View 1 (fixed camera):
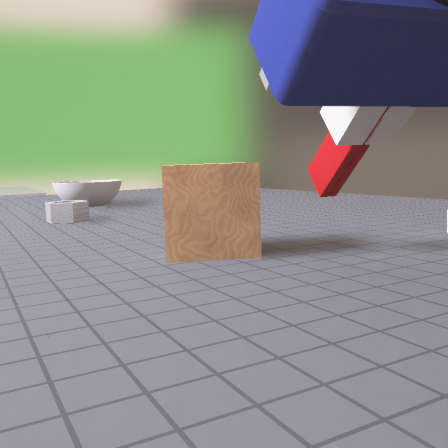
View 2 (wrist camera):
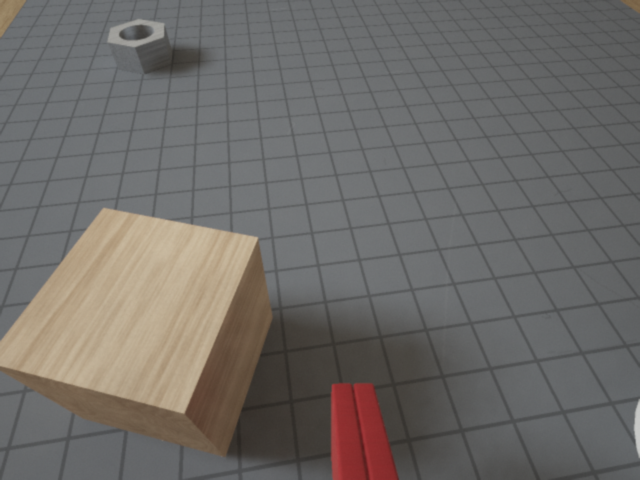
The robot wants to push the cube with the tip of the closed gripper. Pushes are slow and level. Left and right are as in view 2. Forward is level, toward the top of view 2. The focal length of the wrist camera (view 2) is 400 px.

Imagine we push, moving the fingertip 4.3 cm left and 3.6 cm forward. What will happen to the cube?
It slides, and turns counterclockwise by about 10° (seen from above).
